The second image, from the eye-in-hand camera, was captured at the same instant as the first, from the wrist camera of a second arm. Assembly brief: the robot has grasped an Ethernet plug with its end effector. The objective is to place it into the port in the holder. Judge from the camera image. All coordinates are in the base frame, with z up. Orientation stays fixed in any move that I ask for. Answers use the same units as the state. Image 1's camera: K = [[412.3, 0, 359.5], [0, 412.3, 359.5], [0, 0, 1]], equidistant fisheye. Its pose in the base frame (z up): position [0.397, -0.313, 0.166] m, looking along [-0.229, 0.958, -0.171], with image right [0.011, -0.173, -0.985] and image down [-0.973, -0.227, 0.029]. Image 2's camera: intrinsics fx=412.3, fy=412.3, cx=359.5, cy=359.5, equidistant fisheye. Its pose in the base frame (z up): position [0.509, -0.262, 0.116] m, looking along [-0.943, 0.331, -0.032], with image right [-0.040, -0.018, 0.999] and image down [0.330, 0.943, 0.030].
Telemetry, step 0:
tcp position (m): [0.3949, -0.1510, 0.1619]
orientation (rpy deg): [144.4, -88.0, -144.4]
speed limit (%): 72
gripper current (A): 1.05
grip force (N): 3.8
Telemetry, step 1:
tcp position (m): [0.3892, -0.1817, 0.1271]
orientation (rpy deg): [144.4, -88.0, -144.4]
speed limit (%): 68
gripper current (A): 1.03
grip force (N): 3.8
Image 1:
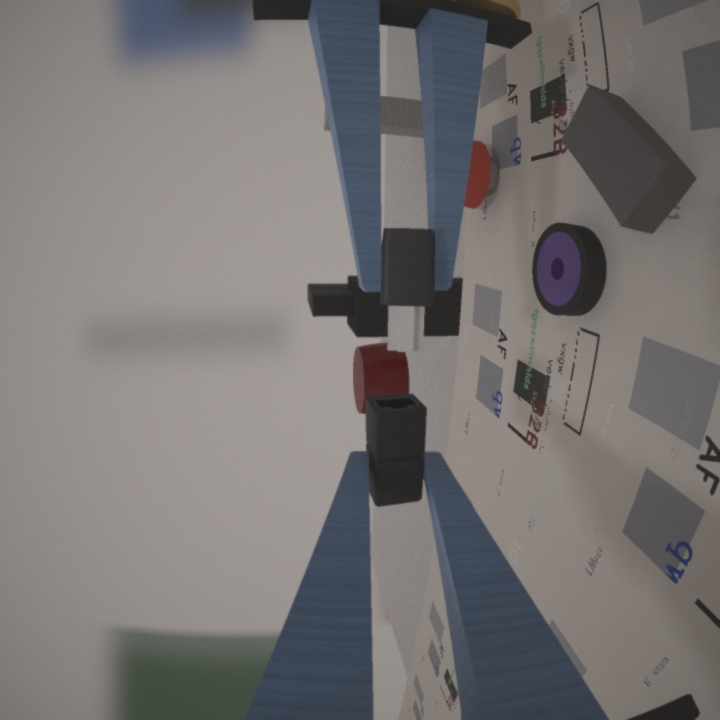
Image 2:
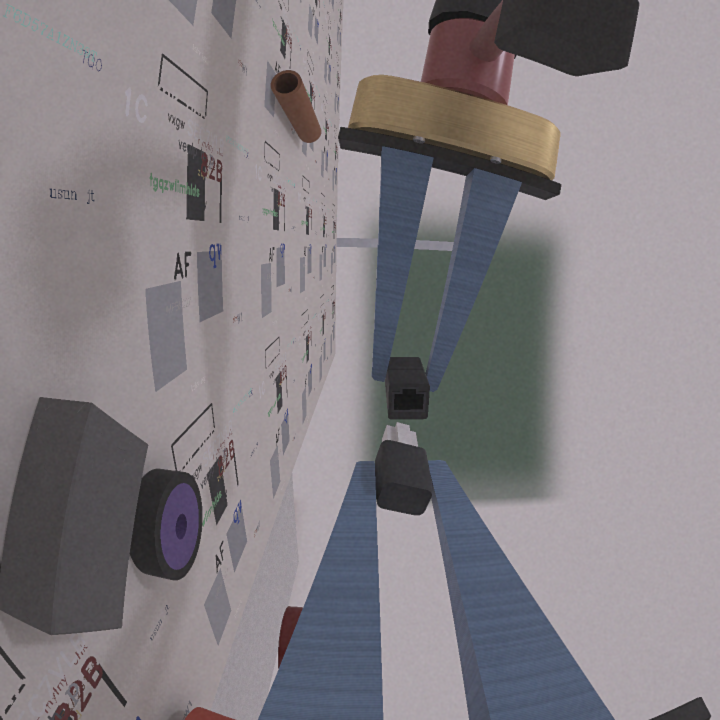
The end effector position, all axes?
[0.3892, -0.1817, 0.1271]
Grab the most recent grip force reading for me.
3.8 N
